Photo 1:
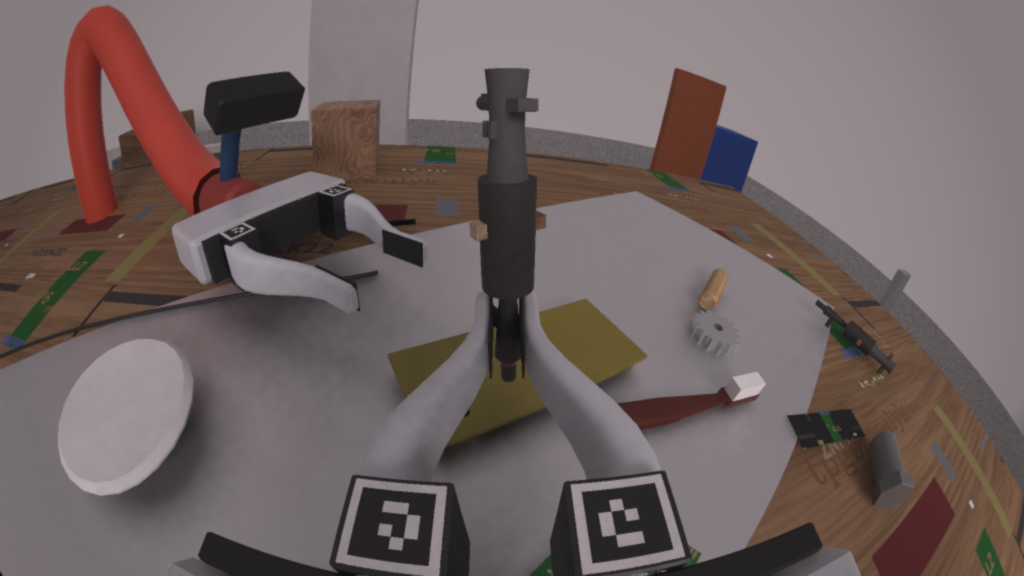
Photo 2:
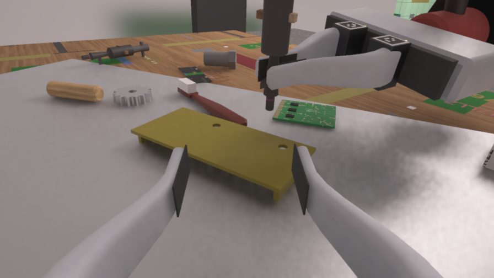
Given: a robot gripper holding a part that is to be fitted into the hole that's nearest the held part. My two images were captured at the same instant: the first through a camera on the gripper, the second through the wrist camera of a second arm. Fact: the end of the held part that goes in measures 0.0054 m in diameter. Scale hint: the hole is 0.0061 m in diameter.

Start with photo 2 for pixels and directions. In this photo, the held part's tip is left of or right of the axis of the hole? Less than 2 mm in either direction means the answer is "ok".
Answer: Left
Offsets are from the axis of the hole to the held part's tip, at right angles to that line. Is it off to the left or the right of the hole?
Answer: left
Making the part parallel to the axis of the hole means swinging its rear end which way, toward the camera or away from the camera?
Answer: Away
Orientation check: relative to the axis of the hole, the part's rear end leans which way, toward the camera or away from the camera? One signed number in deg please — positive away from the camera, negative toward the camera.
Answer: -9
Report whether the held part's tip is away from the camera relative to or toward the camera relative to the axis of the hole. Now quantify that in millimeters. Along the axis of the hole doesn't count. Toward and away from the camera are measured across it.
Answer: Away, 11 mm
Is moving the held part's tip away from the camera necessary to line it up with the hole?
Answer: No
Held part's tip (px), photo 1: (508, 376)
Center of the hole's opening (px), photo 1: (462, 410)
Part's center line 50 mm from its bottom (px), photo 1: (507, 245)
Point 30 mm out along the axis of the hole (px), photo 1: (465, 358)
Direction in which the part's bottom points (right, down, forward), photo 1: [0.00, 0.86, 0.50]
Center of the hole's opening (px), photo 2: (282, 146)
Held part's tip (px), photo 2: (269, 108)
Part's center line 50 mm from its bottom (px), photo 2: (276, 27)
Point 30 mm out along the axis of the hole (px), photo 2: (287, 101)
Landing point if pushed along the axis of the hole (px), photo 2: (267, 136)
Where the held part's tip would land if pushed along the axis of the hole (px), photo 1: (502, 409)
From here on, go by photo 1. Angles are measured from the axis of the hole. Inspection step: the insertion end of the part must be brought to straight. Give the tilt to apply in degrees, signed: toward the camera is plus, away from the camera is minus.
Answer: -4°
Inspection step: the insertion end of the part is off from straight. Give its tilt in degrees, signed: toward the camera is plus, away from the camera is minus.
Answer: 4°
